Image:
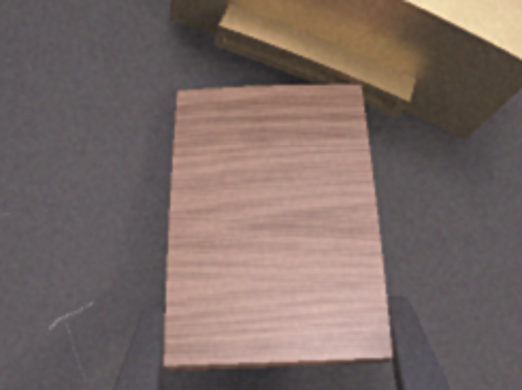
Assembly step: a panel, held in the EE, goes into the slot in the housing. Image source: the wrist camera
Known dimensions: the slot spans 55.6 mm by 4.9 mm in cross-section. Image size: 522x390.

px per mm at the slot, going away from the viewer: 1.9
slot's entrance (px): [311, 70]
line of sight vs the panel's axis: 48°
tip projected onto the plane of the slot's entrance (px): [279, 66]

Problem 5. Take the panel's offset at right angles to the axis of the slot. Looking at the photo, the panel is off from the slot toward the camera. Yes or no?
No

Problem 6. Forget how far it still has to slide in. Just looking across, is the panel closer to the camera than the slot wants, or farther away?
farther away

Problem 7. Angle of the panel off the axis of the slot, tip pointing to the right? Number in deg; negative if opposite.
-18

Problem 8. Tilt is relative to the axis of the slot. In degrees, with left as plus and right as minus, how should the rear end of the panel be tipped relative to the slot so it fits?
+18°
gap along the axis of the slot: 10 mm
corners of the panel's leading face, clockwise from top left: [177, 90], [360, 84], [359, 92], [179, 98]

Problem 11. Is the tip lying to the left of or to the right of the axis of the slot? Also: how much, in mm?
left, 9 mm

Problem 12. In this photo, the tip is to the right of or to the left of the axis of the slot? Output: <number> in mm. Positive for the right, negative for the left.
-9
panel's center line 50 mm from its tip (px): [273, 233]
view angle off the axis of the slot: 54°
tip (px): [269, 89]

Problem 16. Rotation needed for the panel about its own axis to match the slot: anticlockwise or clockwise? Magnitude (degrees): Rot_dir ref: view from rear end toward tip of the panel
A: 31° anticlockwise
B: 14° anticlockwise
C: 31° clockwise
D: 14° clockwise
D

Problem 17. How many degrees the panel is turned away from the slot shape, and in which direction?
14° counterclockwise

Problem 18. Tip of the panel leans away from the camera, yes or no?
Yes
